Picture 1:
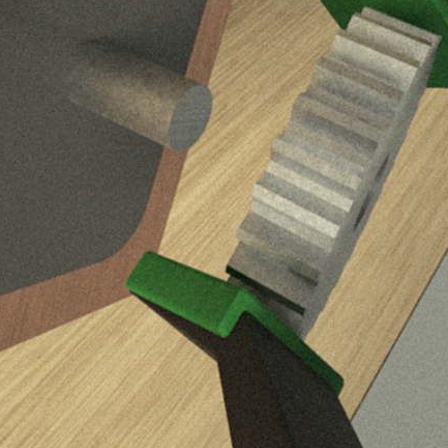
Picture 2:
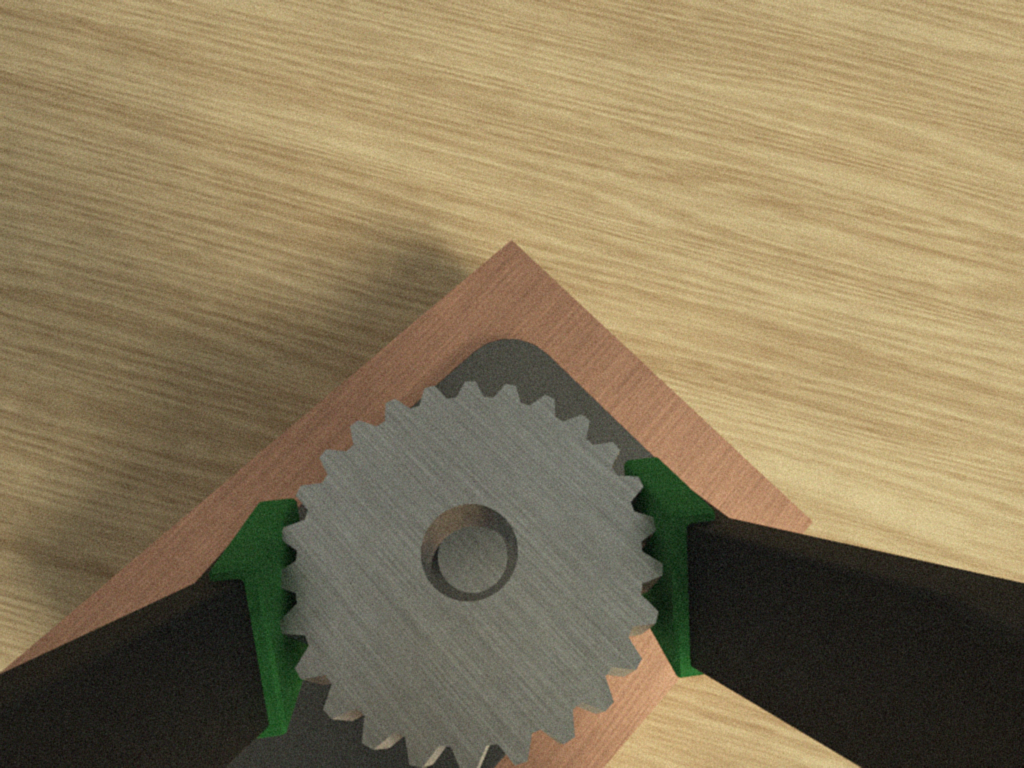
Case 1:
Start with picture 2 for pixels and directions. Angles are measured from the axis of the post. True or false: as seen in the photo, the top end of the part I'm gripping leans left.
True
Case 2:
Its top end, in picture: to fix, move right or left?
right
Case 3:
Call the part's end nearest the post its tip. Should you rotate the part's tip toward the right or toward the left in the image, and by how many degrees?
Toward the left, 3°
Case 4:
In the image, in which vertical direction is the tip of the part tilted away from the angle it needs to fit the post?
Down
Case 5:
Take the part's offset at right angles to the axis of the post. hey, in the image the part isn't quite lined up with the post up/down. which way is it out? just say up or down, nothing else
down
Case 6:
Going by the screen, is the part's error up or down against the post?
The error is down on the screen.
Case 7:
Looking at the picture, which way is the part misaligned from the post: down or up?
Down
